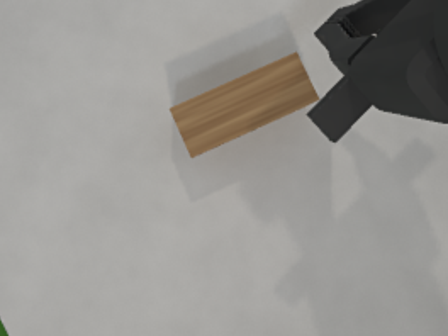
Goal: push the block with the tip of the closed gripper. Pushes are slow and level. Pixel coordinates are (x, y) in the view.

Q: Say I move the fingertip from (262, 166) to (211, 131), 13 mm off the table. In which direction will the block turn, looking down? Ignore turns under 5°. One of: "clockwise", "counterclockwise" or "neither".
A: clockwise

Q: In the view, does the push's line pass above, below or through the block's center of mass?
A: Below it

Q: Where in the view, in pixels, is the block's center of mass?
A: (241, 107)

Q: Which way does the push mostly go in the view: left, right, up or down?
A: left
